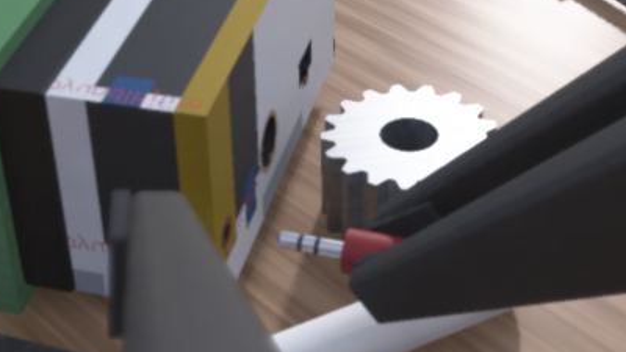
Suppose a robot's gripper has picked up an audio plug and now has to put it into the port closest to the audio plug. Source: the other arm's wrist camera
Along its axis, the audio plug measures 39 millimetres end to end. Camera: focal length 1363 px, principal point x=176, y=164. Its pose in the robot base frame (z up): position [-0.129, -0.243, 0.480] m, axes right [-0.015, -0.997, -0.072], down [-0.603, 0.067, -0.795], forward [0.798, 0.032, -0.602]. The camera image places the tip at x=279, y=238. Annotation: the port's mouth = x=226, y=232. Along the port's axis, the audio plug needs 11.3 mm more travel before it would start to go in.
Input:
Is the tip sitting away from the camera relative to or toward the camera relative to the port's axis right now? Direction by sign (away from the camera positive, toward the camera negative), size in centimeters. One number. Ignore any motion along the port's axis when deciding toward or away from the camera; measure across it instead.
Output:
-0.03
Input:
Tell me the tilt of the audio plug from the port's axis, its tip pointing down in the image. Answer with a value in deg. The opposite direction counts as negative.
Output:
-1
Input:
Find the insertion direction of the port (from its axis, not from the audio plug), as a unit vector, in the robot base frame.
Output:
[0.33, 0.94, 0.00]
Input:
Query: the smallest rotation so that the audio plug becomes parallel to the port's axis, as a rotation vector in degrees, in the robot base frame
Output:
[0, 0, 2]
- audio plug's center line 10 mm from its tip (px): x=326, y=247
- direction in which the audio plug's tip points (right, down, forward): [-0.93, -0.16, 0.32]
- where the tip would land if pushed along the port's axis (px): x=226, y=230
